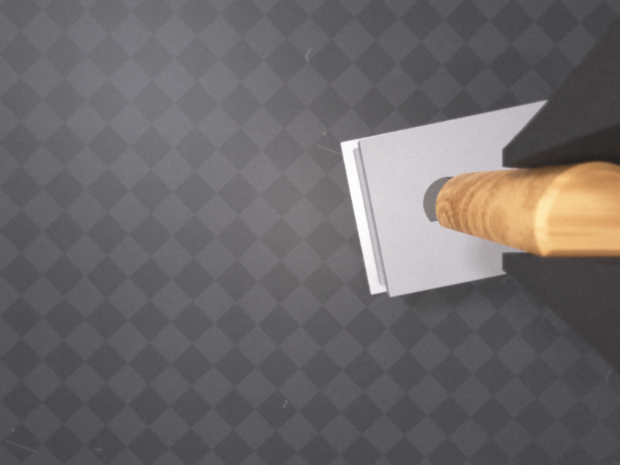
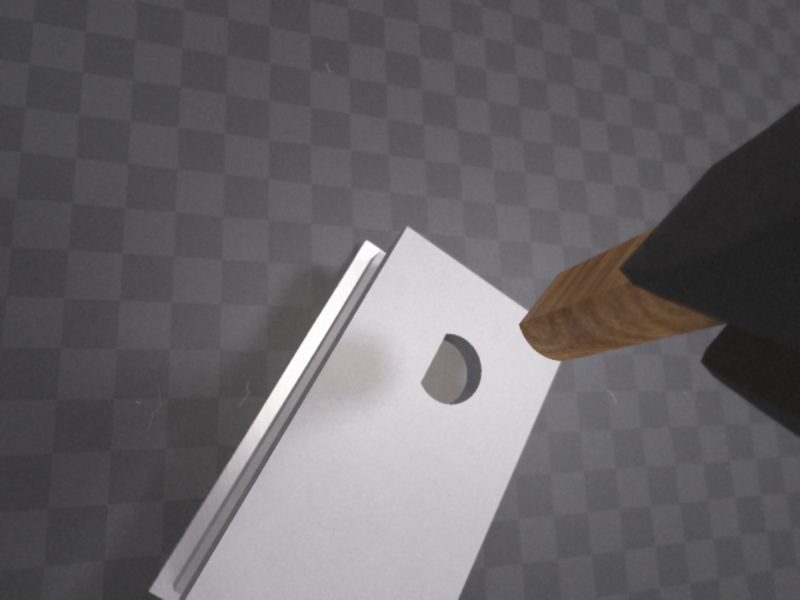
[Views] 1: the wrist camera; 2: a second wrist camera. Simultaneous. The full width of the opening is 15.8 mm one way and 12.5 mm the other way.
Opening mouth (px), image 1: [449, 202]
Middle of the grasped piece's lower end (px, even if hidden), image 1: [468, 206]
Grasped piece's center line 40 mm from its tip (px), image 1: [565, 219]
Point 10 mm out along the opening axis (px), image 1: [459, 202]
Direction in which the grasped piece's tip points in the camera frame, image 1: [-0.01, -0.10, 1.00]
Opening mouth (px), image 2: [450, 368]
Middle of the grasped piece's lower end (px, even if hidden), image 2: [554, 317]
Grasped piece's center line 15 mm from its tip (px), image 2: [608, 297]
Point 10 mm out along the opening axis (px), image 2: [470, 363]
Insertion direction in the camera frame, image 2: [-0.35, 0.21, 0.91]
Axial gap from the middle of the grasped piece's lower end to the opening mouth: 35.9 mm
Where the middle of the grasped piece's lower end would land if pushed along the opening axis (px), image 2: [460, 346]
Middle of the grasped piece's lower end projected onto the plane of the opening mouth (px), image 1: [430, 207]
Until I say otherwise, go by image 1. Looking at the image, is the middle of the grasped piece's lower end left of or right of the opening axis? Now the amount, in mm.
Left, 5.7 mm
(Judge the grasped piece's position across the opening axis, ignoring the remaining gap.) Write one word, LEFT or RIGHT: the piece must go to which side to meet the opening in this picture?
RIGHT
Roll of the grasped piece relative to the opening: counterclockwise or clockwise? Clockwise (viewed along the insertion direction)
Clockwise
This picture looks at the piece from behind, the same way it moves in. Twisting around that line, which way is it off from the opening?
Clockwise.
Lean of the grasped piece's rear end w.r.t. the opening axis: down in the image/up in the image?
Down
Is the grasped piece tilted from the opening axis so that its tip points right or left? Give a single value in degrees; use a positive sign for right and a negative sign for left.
-2
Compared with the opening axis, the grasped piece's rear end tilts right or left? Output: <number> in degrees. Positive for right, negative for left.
2
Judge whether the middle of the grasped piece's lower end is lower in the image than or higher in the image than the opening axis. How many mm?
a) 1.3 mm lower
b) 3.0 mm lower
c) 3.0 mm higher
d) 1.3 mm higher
a
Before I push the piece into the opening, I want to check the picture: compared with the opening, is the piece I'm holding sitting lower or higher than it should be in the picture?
lower
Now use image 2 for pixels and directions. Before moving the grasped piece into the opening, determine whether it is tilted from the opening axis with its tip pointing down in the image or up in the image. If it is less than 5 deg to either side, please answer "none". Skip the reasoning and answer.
none
